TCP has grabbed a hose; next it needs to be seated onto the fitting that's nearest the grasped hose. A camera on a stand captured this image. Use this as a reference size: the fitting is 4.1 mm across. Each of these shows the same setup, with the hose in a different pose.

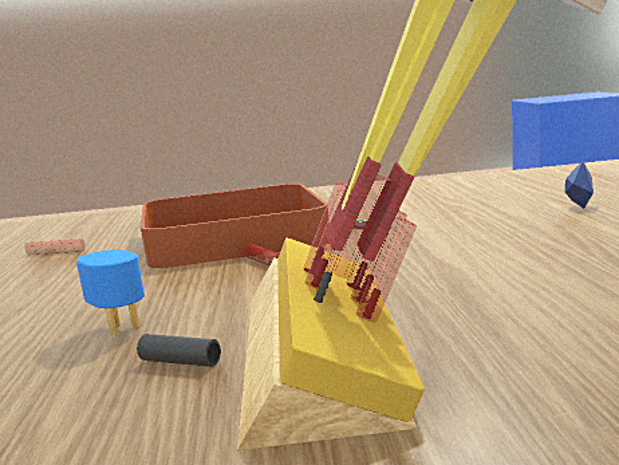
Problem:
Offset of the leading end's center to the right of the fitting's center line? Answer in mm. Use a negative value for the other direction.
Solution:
4

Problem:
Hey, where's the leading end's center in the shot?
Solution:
[339, 273]

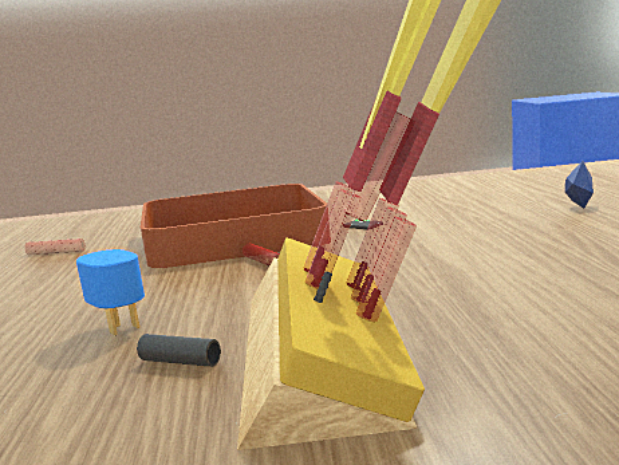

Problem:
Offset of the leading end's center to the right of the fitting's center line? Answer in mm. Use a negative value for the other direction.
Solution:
2

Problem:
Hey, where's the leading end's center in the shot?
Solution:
[354, 216]
